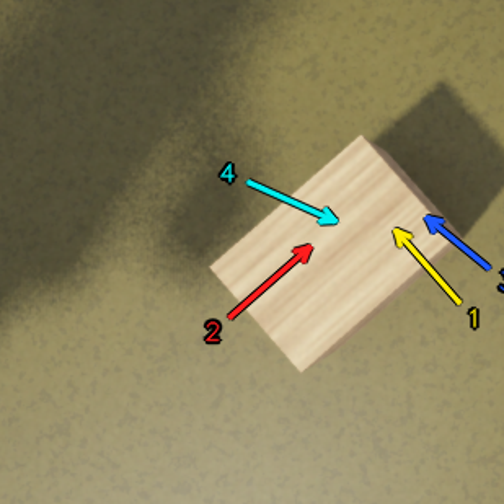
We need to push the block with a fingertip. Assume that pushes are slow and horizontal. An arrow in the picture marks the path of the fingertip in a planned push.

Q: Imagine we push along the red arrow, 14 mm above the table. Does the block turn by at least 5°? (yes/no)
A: yes
